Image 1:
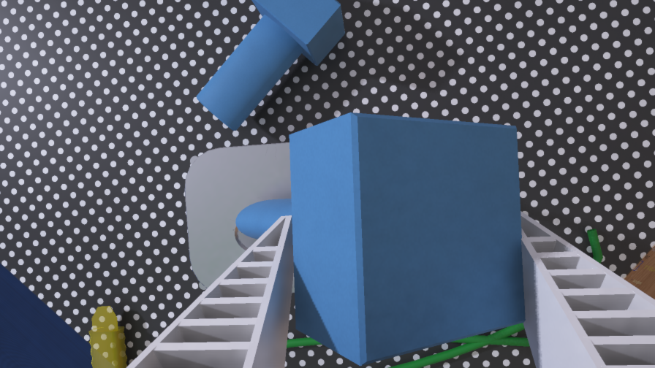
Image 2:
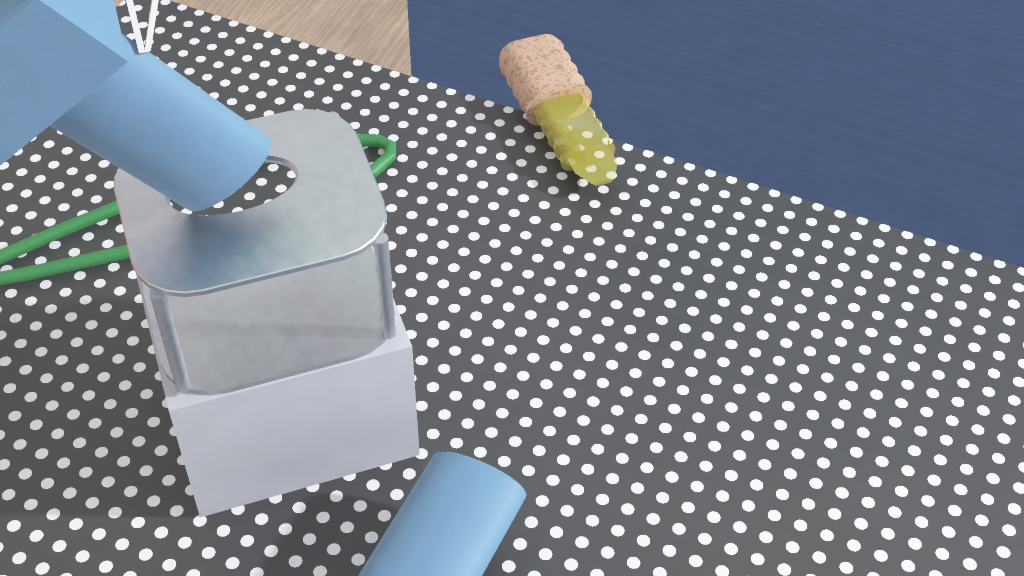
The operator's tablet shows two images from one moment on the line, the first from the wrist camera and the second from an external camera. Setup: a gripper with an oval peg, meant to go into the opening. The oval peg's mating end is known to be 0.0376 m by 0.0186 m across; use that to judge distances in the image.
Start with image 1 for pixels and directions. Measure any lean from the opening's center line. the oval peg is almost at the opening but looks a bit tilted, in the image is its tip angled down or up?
its tip is angled down.

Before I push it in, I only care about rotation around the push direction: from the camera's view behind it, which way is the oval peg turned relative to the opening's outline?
Clockwise

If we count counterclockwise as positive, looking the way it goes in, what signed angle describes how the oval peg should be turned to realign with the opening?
2°
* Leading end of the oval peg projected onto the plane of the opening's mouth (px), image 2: [234, 199]
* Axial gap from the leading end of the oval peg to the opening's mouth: 11.5 mm

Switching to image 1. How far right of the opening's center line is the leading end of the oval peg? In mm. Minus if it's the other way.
0.5

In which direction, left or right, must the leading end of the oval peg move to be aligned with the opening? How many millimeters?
Left, 0.5 mm
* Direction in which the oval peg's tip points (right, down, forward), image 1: [-0.49, 0.04, 0.87]
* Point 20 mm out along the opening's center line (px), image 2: [223, 140]
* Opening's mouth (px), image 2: [232, 184]
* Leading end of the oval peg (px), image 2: [229, 174]
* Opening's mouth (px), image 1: [279, 231]

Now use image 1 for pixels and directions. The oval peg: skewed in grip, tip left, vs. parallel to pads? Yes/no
Yes
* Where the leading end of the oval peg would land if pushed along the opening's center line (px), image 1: [280, 217]
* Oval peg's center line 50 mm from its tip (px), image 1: [329, 222]

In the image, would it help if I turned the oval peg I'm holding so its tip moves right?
Yes

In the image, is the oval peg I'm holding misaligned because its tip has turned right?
No

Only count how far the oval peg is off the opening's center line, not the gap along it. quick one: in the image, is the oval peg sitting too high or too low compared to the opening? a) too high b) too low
a
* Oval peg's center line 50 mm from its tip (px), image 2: [115, 99]
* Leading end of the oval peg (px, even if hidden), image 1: [275, 219]
